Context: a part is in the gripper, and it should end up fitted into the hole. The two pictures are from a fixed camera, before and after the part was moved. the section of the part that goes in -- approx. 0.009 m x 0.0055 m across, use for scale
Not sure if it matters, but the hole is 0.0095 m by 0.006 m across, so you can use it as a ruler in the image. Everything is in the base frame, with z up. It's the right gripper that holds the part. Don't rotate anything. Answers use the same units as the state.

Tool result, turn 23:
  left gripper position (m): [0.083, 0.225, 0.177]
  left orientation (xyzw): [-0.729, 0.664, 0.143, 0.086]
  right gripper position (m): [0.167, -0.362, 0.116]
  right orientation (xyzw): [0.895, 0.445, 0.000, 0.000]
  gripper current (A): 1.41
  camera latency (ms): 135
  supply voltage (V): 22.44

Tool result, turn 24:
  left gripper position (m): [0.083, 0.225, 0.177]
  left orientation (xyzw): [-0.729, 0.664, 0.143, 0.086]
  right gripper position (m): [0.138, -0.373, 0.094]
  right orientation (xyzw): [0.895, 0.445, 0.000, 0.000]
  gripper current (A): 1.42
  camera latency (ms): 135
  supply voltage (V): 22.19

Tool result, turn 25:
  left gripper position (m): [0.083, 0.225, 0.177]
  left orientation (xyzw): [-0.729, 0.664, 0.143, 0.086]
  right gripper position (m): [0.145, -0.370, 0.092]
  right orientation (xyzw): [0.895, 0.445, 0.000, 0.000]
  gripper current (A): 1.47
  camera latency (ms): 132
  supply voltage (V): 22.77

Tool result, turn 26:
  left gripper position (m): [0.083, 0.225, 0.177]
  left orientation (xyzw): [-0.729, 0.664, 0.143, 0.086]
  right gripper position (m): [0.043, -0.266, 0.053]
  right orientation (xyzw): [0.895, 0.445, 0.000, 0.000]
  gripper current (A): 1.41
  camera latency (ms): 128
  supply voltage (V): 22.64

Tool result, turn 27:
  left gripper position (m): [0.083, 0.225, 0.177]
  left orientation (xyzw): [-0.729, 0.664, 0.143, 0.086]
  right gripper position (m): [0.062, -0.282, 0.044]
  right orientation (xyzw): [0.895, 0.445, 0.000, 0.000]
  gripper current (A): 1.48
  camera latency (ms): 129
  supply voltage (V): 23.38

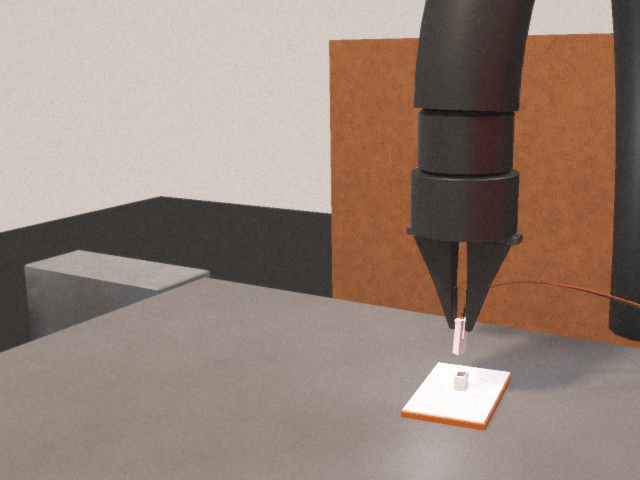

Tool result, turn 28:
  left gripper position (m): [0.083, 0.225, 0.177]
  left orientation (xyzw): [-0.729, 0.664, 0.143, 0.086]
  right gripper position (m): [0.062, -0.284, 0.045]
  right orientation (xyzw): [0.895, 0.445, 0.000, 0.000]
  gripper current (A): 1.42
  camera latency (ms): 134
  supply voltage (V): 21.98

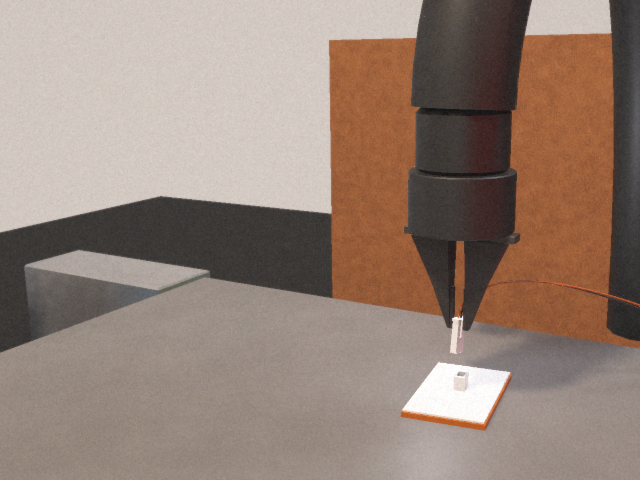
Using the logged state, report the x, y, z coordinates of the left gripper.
[0.083, 0.225, 0.177]

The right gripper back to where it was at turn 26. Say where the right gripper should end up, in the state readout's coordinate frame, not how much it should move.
[0.043, -0.266, 0.053]

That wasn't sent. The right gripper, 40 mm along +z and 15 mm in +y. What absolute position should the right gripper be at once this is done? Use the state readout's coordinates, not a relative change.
[0.062, -0.269, 0.085]
